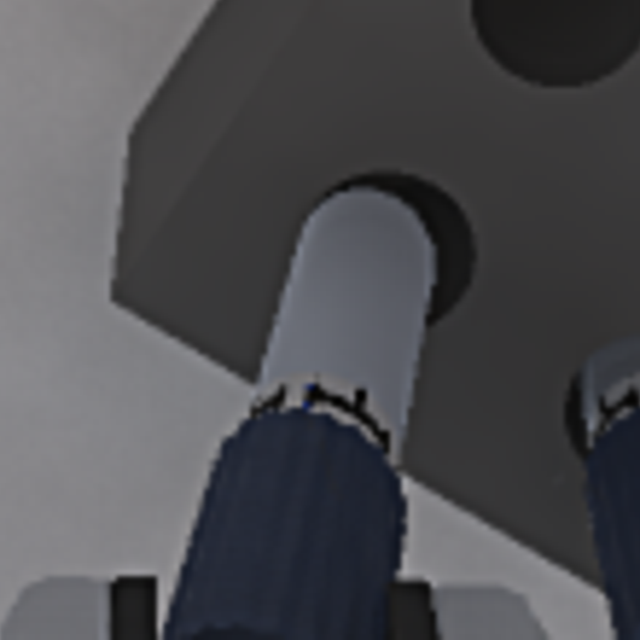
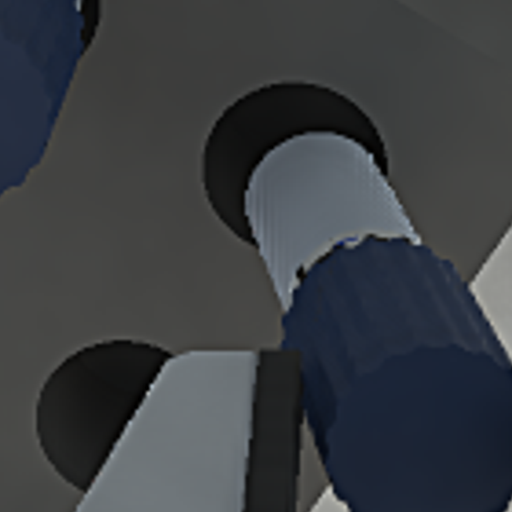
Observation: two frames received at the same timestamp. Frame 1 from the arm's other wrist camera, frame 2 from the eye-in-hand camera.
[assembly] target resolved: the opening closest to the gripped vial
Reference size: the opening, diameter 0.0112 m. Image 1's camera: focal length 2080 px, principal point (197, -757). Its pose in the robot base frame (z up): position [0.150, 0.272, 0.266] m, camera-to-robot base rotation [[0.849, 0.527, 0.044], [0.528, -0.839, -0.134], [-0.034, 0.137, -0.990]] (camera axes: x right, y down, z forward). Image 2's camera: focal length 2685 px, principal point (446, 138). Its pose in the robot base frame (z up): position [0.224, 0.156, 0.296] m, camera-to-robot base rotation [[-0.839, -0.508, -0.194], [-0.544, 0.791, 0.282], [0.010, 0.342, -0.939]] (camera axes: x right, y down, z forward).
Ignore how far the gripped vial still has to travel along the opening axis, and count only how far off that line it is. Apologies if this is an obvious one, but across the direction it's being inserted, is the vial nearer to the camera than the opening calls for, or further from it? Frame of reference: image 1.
nearer

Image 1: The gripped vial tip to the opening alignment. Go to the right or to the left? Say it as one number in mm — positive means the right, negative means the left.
+1.0

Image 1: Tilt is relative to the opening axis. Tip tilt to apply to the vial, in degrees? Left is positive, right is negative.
+11°

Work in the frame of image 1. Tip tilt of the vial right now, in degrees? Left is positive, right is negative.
-11°
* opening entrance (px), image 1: (387, 253)
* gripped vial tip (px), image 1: (369, 244)
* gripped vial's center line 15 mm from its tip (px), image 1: (329, 412)
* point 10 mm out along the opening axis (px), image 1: (396, 360)
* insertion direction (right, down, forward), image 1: [0.03, -0.14, 0.99]
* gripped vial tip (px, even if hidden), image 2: (313, 194)
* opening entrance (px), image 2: (295, 170)
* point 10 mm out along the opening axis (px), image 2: (287, 232)
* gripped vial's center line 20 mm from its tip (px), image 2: (373, 320)
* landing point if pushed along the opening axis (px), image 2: (314, 188)
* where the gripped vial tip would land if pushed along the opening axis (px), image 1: (368, 236)
